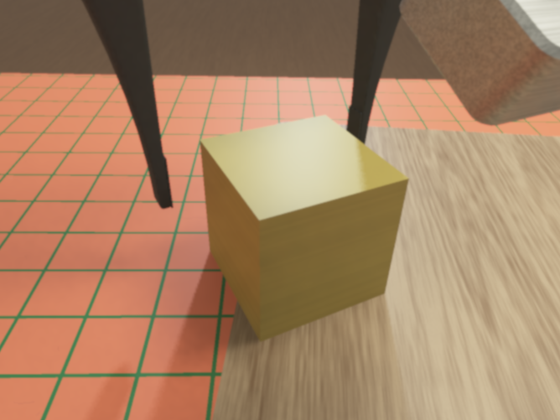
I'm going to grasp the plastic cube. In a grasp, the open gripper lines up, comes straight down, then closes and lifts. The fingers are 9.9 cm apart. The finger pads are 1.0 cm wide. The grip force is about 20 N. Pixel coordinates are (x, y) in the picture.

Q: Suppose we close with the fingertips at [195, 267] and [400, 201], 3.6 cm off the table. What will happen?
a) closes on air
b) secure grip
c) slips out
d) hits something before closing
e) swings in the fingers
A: b
